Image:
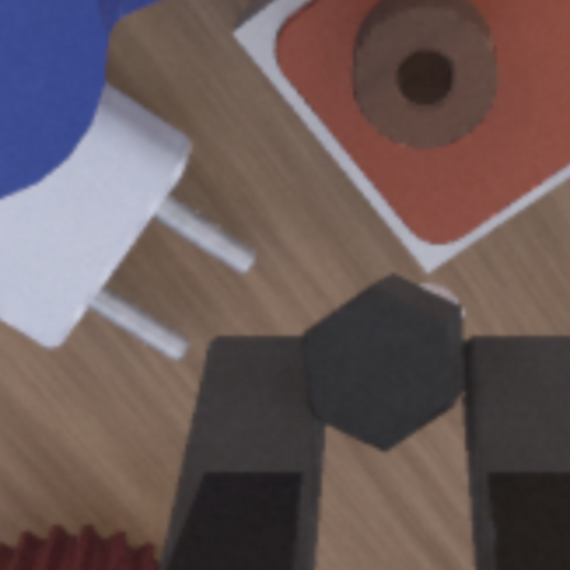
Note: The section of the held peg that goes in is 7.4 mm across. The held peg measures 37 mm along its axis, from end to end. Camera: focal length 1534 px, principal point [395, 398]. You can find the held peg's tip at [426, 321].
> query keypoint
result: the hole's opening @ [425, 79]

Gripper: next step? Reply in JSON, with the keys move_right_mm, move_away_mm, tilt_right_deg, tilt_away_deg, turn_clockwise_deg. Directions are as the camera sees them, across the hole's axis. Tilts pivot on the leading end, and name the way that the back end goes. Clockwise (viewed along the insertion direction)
{"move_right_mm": 1.1, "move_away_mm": -4.0, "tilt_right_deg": 6, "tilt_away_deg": 21, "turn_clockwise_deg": 0}
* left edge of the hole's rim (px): [396, 81]
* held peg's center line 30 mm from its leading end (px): [389, 358]
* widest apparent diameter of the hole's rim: 57 px
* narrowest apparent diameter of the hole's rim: 55 px
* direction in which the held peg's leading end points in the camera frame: [0.12, -0.15, 0.98]
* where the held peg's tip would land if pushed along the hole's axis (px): [418, 109]
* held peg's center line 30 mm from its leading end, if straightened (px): [433, 485]
